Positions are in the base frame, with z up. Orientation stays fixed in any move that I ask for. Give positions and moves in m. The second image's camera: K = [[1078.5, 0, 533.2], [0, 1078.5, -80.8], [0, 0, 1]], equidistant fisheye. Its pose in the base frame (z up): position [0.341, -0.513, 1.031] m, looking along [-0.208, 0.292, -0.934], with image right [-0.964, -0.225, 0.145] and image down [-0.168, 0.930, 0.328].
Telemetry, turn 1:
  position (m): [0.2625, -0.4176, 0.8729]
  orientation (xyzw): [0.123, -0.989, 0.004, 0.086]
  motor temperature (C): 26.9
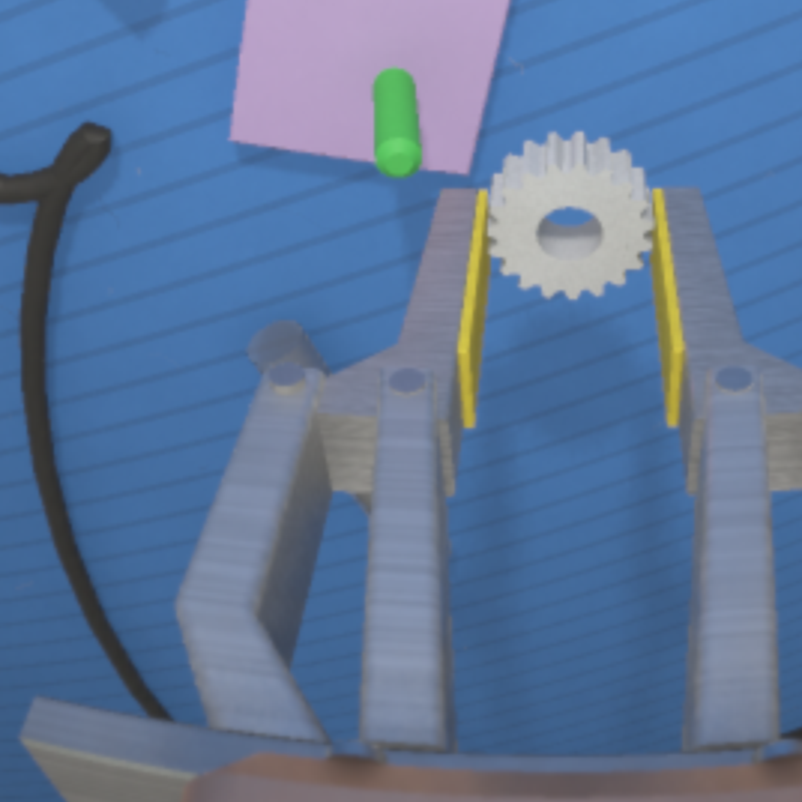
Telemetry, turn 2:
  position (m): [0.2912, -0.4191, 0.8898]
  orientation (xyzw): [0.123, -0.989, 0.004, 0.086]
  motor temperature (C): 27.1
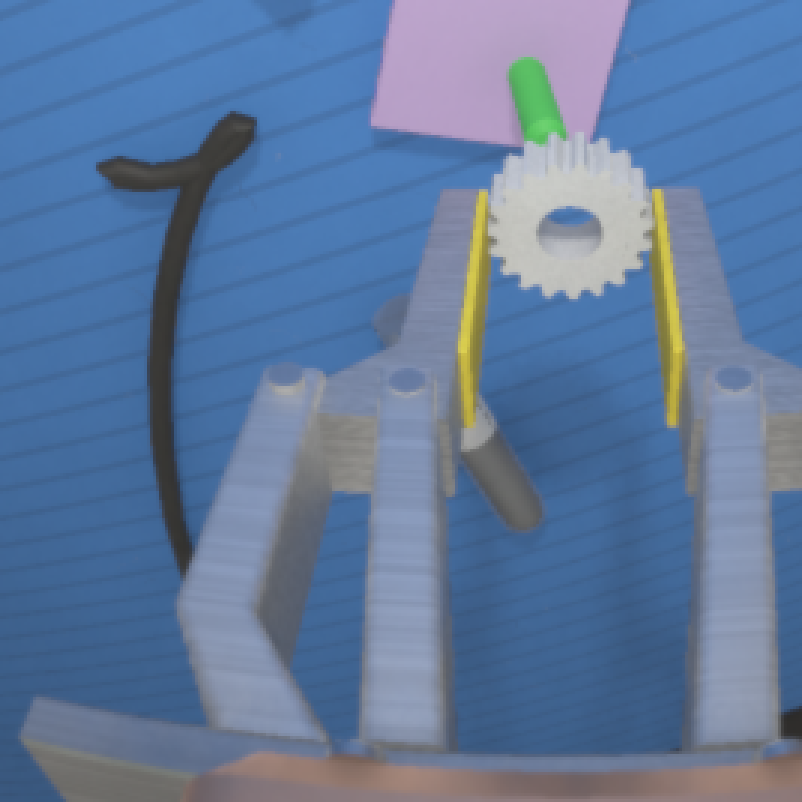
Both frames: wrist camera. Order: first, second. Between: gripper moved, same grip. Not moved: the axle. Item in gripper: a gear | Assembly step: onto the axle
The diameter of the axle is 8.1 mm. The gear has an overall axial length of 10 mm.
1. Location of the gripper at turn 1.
[0.2625, -0.4176, 0.8729]

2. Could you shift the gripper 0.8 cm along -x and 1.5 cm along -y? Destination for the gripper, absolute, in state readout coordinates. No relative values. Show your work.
Now at [0.2912, -0.4191, 0.8898]
Move by [-0.0080, -0.0150, 0.0000]
x: 0.2912 - 0.0080 = 0.2832
y: -0.4191 - 0.0150 = -0.4341
z: 0.8898 + 0.0000 = 0.8898
=> [0.2832, -0.4341, 0.8898]
